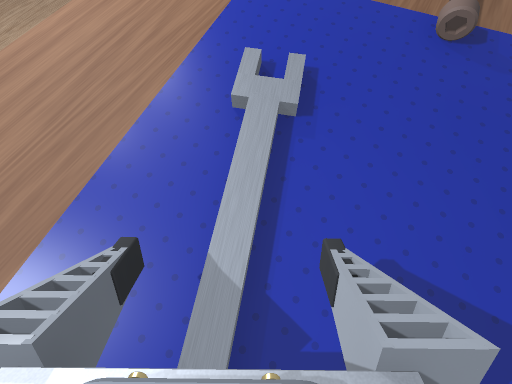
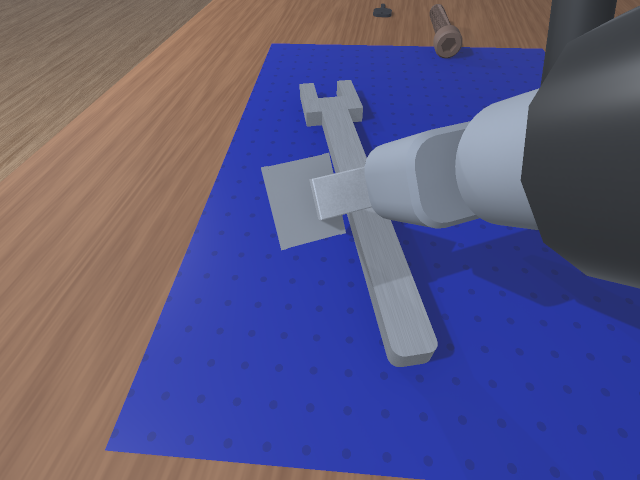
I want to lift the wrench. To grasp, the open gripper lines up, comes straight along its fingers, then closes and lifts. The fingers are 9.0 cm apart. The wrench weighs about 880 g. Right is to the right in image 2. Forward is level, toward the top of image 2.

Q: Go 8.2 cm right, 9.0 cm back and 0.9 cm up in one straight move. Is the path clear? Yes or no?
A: Yes
